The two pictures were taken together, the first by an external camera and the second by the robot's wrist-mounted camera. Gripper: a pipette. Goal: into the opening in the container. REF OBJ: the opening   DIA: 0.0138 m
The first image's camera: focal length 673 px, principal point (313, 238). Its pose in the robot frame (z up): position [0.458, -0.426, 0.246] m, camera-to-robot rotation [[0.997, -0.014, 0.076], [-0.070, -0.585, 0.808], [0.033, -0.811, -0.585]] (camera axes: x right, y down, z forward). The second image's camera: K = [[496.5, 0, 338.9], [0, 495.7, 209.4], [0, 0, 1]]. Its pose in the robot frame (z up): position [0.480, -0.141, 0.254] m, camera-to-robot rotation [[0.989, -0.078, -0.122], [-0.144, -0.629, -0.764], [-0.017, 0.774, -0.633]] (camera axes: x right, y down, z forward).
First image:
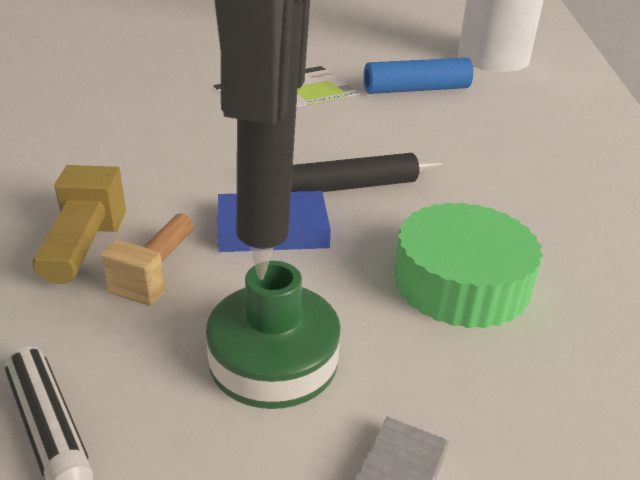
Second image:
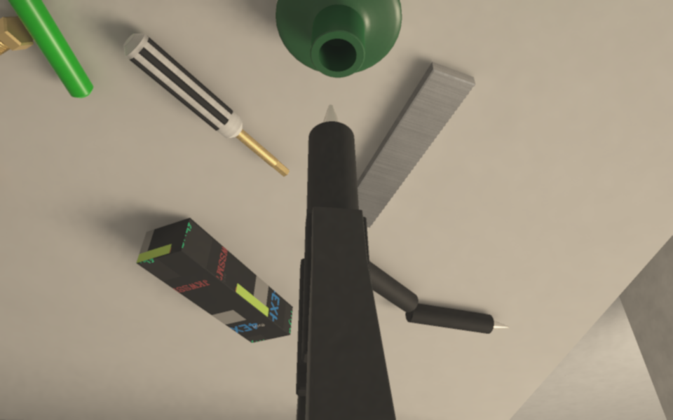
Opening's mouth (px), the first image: (273, 277)
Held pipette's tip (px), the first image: (260, 277)
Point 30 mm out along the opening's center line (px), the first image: (273, 205)
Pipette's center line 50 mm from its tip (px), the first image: (265, 138)
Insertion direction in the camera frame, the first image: [-0.03, 0.81, 0.58]
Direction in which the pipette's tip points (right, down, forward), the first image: [-0.07, 0.81, 0.58]
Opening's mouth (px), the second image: (337, 55)
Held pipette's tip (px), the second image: (330, 106)
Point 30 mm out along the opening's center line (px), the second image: (335, 108)
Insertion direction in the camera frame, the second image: [0.02, -0.77, 0.63]
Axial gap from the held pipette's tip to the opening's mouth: 11.2 mm
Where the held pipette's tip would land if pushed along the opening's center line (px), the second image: (331, 87)
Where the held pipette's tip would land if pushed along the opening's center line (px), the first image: (261, 303)
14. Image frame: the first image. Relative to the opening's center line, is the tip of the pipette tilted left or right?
Left
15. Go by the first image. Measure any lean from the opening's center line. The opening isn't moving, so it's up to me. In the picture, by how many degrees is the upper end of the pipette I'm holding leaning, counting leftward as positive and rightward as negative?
-2°
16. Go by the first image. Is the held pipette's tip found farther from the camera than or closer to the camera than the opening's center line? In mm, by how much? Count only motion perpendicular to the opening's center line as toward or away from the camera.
Closer, 13.8 mm
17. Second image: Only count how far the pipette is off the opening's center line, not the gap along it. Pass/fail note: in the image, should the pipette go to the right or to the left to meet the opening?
To the right
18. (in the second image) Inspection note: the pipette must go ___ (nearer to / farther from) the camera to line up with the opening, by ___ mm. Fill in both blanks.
Nearer to, 14.3 mm
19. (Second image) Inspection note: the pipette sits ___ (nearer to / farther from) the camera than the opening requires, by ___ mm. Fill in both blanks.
Farther from, 14.3 mm
